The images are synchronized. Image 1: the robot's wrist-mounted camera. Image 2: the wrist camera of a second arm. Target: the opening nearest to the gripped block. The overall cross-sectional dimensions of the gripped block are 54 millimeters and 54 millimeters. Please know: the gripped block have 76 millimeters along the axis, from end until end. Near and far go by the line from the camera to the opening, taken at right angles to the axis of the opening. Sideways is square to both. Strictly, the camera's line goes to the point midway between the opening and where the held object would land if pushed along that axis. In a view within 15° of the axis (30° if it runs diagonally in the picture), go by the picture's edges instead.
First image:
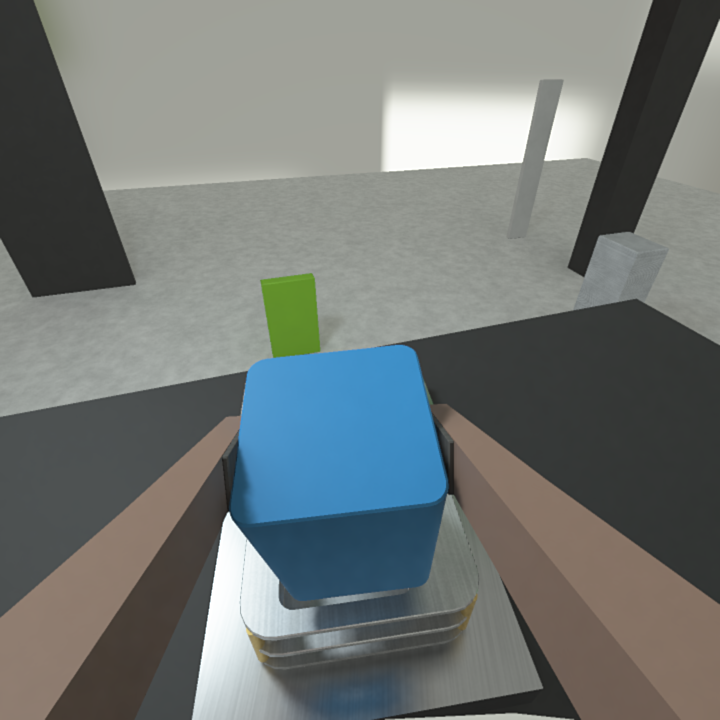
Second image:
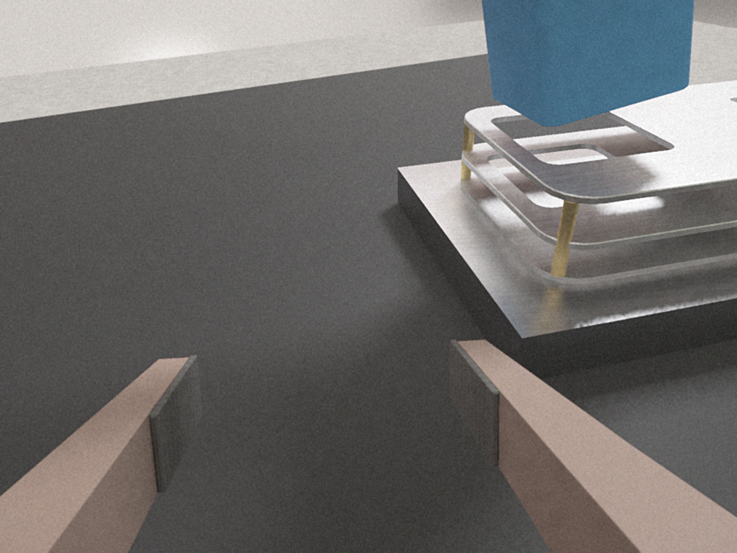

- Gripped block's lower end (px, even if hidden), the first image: [355, 521]
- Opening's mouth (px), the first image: [342, 536]
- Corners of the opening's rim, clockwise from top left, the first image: [282, 491], [391, 478], [416, 591], [277, 612]
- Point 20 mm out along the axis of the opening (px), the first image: [341, 510]
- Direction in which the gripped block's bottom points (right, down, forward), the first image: [0.05, 0.67, 0.74]
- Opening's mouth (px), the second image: [576, 132]
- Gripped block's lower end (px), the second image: [581, 92]
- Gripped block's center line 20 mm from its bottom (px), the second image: [580, 37]
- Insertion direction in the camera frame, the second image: [0.03, 0.83, 0.56]
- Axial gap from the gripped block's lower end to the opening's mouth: 17.9 mm
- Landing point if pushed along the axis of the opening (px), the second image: [573, 138]
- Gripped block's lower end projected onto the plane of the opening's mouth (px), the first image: [355, 544]
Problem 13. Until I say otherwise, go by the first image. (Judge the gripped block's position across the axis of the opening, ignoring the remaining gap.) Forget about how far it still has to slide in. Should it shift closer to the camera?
No
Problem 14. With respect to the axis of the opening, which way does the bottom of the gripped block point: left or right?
Right
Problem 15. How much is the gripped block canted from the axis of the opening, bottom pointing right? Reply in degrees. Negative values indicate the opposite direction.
4.1
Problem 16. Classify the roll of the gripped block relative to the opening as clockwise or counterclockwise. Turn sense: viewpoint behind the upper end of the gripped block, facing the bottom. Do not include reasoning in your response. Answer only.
Clockwise
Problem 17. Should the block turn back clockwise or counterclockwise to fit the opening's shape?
counterclockwise
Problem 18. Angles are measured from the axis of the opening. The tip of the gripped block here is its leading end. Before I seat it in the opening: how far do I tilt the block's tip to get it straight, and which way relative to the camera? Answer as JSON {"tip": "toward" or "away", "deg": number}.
{"tip": "toward", "deg": 10.8}
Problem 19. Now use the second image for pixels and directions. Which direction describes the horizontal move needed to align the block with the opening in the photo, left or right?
Right
